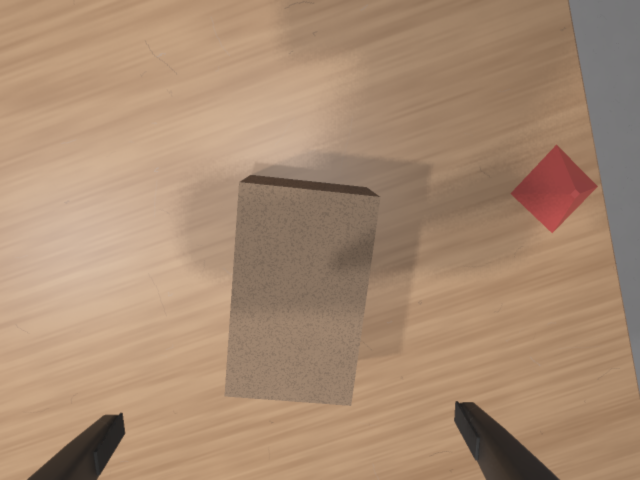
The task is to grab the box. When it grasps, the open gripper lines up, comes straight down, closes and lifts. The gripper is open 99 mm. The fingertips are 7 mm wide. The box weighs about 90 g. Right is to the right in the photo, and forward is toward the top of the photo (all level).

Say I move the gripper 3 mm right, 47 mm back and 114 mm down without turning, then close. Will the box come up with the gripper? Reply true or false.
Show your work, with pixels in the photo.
Open fingertips: [217, 368] and [386, 363]
Their height above the table: 23 mm
Way in: clear.
The fingers overlap it by 23 mm from their tips.
Width at the pads: 67 mm
Once gripped, the pads press on it head-on.
Weight: about 90 g
Center of mass: [299, 286], 50 mm horizontally from the middle of where it's gripped
The pads can hold that.
Answer: true

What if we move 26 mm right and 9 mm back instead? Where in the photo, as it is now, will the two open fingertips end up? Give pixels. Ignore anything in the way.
[215, 446] and [535, 433]

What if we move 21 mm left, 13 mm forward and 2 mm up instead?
[40, 388] and [388, 376]
